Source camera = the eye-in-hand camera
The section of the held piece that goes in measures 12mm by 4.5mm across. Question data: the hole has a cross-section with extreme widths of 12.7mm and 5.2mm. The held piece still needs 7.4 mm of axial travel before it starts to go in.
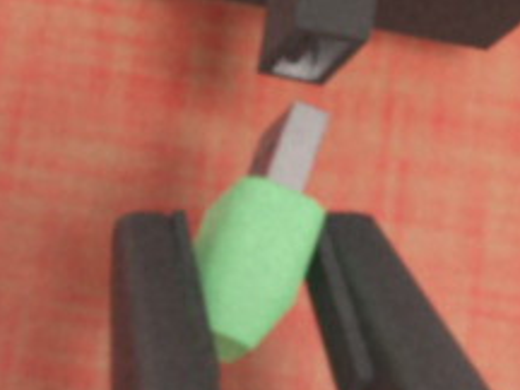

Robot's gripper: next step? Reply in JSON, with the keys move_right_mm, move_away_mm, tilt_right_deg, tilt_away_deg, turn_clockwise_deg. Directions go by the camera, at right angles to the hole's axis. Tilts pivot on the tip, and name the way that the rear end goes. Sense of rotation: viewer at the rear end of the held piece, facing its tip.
{"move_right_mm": 0.5, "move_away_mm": -3.3, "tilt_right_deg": 10, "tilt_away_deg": 7, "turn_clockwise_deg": -2}
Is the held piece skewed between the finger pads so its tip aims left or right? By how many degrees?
Right, 24 degrees
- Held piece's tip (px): (294, 123)
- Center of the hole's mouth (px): (309, 58)
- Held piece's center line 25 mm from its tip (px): (227, 306)
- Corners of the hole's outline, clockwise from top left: (304, 34), (349, 43), (313, 80), (272, 71)
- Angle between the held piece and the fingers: 33 degrees
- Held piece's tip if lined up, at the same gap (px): (300, 115)
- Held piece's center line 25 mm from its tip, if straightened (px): (264, 322)
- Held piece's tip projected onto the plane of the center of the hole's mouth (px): (303, 68)
